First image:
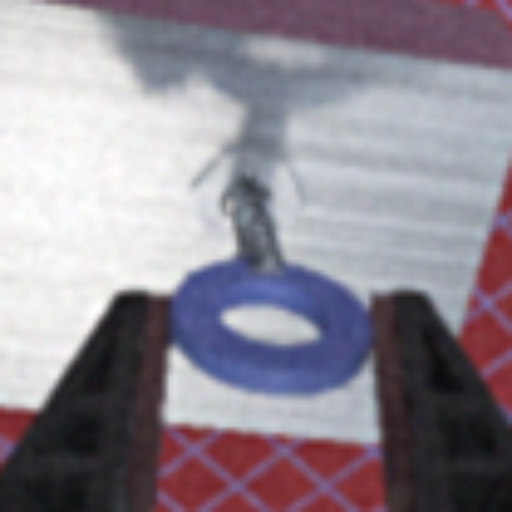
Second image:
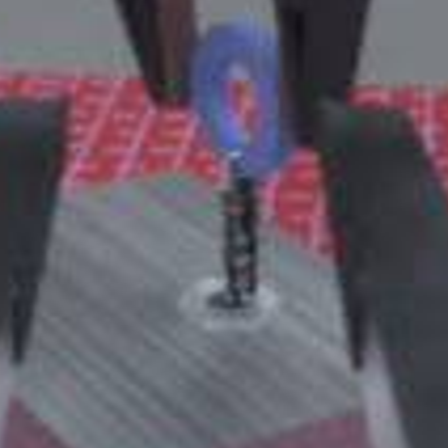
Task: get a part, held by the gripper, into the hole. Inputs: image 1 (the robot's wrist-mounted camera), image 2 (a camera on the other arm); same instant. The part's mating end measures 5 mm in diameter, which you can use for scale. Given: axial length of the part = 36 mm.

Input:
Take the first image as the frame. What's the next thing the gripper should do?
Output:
Shift the part 1.5 mm away from the camera. Then push it straight in.
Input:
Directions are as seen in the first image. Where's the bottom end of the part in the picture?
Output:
(247, 191)
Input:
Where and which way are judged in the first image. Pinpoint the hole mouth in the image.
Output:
(247, 202)
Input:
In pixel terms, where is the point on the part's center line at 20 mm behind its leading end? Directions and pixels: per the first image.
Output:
(264, 289)
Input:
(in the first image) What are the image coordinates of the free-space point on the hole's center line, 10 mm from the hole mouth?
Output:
(252, 249)
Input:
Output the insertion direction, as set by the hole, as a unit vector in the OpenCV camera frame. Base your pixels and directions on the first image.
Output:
[-0.07, -0.49, 0.87]
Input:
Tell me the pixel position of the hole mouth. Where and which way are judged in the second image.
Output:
(229, 298)
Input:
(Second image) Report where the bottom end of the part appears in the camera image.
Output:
(238, 293)
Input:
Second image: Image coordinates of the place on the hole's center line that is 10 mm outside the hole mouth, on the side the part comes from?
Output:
(229, 225)
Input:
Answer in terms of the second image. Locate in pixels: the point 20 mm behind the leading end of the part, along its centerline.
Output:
(241, 146)
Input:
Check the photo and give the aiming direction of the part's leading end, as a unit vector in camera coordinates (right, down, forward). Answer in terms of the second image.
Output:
[-0.01, 0.93, 0.36]
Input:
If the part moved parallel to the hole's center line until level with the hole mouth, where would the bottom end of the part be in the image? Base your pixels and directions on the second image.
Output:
(238, 295)
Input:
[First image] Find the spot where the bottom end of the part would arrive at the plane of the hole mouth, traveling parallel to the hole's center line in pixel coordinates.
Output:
(247, 190)
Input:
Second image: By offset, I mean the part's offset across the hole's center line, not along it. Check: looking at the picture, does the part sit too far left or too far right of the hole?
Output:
Too far right
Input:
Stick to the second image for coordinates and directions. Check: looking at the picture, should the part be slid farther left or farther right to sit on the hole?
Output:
Farther left
